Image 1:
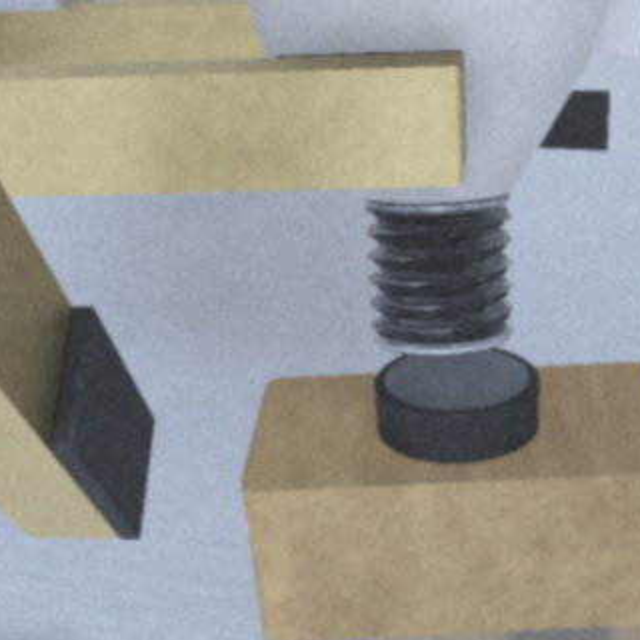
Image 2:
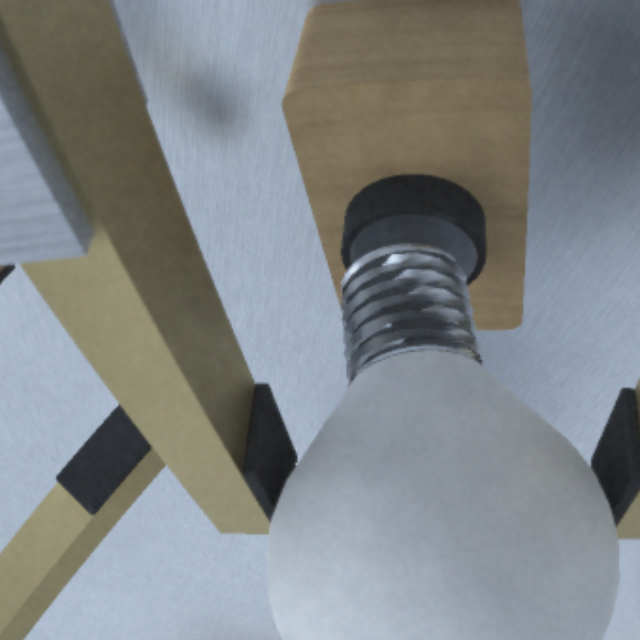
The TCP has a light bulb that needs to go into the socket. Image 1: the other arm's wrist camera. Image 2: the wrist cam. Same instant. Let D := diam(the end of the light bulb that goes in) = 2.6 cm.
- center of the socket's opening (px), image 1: [456, 377]
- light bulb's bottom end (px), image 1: [442, 339]
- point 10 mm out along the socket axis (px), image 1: [454, 327]
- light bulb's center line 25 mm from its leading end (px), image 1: [437, 197]
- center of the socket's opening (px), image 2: [413, 257]
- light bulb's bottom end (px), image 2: [402, 282]
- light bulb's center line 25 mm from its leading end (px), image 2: [417, 385]
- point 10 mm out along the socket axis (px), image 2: [411, 294]
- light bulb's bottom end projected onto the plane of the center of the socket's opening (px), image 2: [404, 251]
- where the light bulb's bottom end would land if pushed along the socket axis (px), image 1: [444, 381]

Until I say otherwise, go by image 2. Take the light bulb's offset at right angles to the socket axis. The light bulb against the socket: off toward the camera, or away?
toward the camera

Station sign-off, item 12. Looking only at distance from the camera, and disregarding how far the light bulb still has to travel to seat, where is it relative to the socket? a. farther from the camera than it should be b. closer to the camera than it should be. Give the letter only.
b

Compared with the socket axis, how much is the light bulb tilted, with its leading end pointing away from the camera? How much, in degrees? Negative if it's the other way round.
1

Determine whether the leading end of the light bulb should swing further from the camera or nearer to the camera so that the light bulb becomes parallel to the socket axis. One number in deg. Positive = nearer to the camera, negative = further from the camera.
1

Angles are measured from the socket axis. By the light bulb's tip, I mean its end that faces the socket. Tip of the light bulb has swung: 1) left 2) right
1

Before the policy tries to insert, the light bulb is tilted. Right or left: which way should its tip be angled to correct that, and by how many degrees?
Right, 9 degrees

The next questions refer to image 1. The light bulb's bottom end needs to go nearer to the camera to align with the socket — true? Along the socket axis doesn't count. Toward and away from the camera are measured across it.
no

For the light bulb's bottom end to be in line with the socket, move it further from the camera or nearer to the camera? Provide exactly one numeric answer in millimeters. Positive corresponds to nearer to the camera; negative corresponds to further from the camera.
-1.7
